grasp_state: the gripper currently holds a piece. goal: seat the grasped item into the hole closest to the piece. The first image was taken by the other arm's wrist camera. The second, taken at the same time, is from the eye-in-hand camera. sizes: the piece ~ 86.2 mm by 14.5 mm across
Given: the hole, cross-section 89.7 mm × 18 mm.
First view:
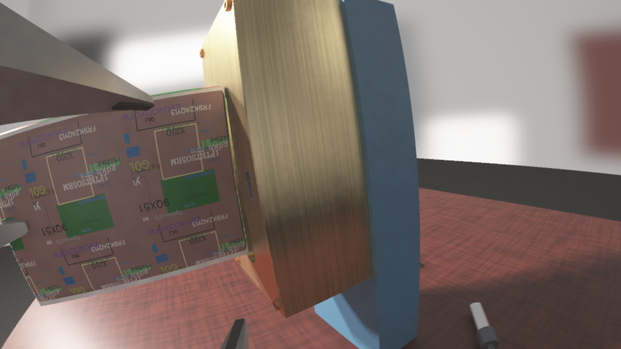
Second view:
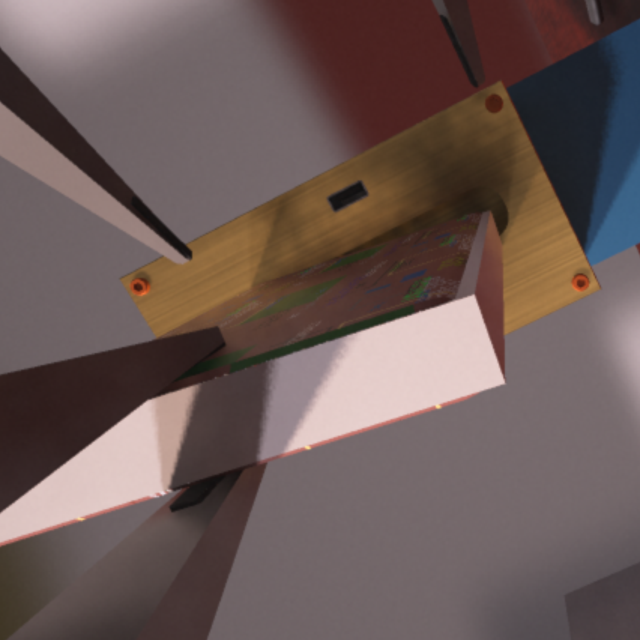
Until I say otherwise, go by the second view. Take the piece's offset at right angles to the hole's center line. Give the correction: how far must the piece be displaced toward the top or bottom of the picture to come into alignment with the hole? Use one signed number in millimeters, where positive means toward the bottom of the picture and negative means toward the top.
-1.7 mm
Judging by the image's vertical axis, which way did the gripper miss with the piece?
Down
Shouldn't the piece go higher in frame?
Yes
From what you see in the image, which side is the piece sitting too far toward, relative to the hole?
The left
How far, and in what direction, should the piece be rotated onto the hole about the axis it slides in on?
8 degrees counterclockwise
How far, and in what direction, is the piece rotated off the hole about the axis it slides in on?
8 degrees clockwise
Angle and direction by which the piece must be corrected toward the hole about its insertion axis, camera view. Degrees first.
8° counterclockwise
